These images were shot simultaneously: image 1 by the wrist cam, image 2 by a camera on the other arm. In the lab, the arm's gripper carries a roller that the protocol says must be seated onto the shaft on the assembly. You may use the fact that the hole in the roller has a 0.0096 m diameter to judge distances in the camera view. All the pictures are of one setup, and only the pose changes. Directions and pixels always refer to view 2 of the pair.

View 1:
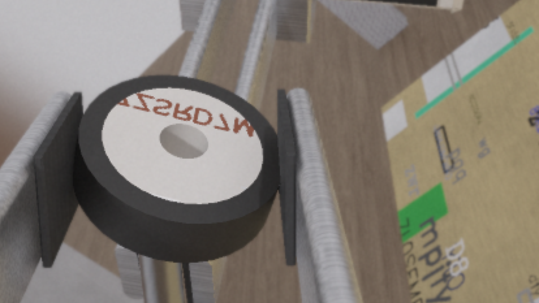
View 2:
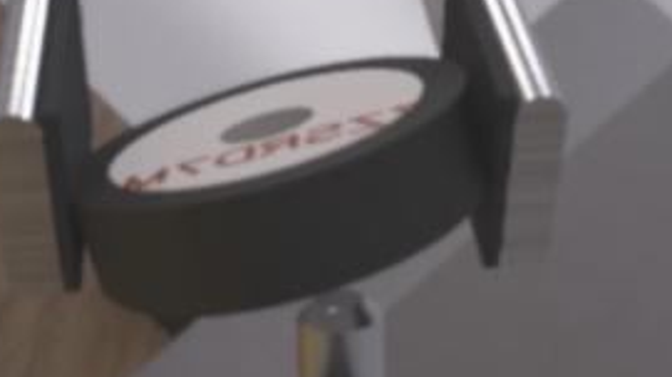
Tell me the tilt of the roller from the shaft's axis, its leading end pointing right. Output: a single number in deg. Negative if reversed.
14.4
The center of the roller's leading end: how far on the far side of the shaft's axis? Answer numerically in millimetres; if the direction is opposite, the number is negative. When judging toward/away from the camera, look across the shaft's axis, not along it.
-1.5
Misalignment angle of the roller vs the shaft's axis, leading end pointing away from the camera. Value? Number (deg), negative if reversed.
0.4
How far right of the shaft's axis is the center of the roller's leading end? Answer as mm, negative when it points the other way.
-4.0
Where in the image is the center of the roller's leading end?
(298, 227)
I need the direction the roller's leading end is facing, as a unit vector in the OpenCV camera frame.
[0.23, 0.90, 0.36]
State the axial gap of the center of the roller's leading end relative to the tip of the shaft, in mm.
8.4 mm

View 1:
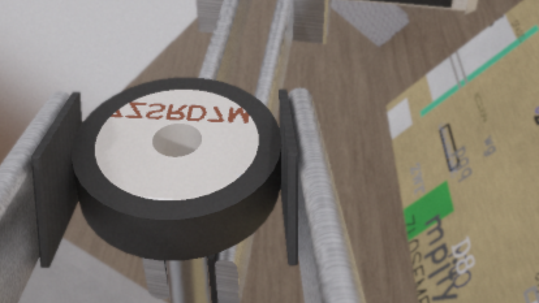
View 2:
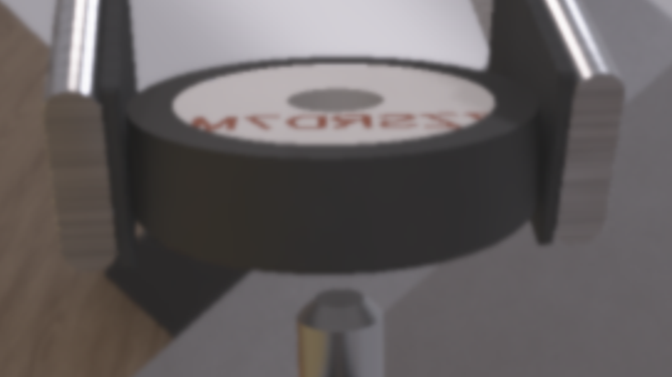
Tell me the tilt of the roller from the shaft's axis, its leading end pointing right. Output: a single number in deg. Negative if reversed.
0.0
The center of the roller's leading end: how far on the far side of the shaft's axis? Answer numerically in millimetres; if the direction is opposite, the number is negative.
0.0
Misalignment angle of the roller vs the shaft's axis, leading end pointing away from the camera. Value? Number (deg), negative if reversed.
0.0
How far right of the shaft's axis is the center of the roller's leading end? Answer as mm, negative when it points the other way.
0.0
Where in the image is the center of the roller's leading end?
(337, 205)
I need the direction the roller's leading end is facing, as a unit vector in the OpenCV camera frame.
[-0.01, 0.94, 0.33]
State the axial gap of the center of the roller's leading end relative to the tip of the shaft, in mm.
10.0 mm

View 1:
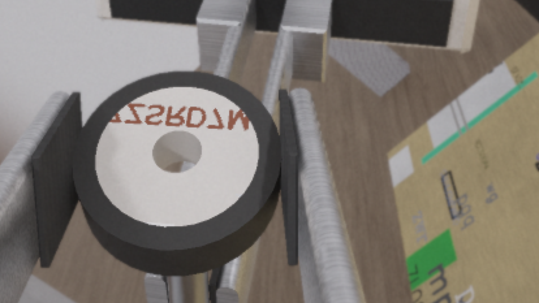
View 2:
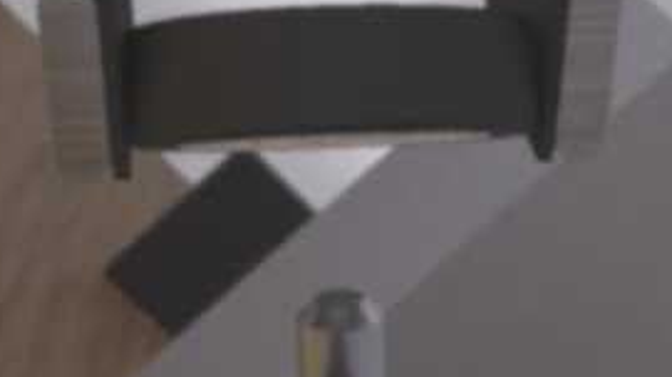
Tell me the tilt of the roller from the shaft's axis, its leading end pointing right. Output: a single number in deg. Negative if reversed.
1.5
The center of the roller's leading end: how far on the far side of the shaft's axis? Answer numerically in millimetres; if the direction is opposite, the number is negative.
-0.1
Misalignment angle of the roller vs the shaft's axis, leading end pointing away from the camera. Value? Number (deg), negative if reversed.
-18.2
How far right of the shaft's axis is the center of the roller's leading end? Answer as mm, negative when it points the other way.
0.0
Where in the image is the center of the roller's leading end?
(336, 142)
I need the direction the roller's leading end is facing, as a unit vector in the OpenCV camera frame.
[0.04, 1.00, 0.03]
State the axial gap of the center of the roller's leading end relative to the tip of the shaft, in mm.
16.7 mm
